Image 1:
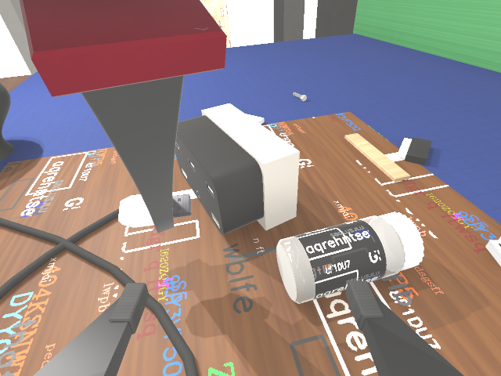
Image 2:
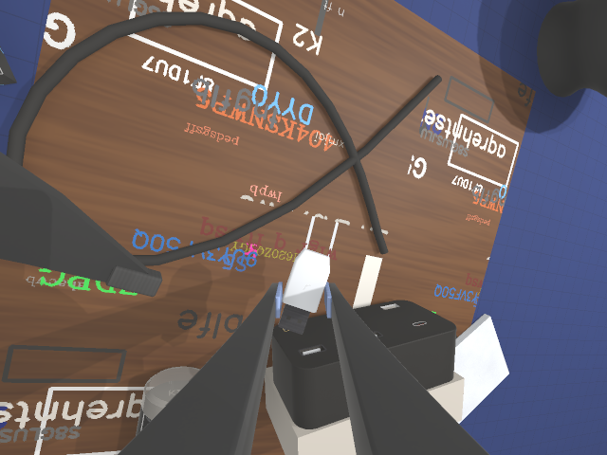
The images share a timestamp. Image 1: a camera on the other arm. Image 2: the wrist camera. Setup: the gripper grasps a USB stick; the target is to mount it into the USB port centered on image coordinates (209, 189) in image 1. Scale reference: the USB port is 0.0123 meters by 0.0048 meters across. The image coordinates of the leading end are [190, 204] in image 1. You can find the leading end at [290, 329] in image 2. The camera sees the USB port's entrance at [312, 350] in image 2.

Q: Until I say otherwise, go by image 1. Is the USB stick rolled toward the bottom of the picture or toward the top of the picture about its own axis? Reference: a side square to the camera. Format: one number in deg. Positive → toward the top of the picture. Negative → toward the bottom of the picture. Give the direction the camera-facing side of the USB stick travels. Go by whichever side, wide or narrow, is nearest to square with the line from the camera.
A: 28
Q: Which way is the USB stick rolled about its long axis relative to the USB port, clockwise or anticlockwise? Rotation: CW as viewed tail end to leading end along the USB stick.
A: Clockwise
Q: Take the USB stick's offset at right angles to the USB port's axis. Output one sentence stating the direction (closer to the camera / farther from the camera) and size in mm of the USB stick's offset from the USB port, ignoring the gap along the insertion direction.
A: The USB stick is 14 mm closer to the camera.
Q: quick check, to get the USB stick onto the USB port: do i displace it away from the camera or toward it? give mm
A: away from the camera, 14 mm
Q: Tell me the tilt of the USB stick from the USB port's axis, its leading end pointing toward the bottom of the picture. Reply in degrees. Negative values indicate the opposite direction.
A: 14
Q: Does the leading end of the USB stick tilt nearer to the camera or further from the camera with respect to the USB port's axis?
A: Nearer
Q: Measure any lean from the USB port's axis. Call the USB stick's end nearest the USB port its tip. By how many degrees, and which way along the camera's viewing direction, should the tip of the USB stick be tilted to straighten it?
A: 17° away from the camera
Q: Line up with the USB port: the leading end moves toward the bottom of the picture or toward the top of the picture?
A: Up
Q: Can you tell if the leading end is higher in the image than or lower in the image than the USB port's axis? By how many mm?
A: 4 mm lower
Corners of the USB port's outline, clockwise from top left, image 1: [205, 181], [212, 191], [214, 197], [206, 187]
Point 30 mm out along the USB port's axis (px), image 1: [163, 206]
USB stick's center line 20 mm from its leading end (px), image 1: [154, 208]
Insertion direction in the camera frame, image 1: [0.87, -0.34, 0.37]
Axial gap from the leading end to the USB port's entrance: 17 mm
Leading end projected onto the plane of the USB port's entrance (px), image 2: [291, 361]
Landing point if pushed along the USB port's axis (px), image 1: [216, 194]
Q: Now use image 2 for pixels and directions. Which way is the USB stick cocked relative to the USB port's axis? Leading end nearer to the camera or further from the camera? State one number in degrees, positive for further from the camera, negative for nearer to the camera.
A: -7
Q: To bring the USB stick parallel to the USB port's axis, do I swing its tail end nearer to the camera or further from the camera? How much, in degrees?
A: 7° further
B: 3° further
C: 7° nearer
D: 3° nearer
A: C
